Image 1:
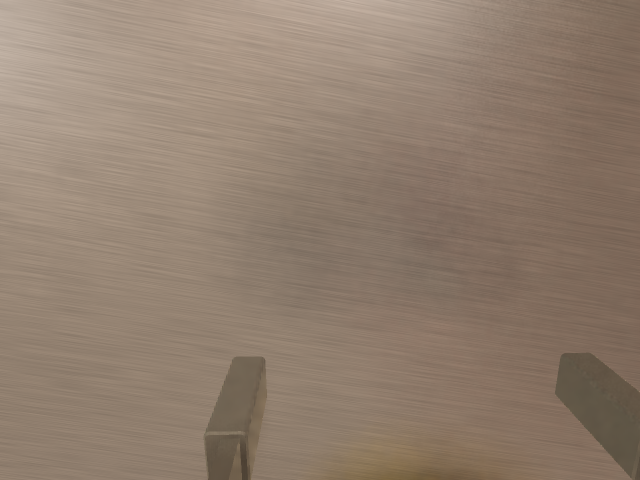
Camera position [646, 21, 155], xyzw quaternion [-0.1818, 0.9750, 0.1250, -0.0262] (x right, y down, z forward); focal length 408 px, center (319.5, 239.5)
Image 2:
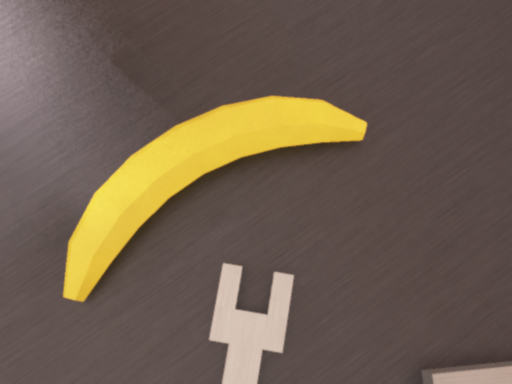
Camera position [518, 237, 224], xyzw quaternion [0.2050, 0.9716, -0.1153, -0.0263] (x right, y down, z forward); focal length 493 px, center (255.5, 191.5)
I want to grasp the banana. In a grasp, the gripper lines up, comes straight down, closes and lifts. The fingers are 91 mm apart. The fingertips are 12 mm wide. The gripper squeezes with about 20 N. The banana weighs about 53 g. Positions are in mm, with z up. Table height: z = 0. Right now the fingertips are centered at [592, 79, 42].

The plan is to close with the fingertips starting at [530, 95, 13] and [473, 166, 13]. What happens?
A finger hits the banana on the way in.
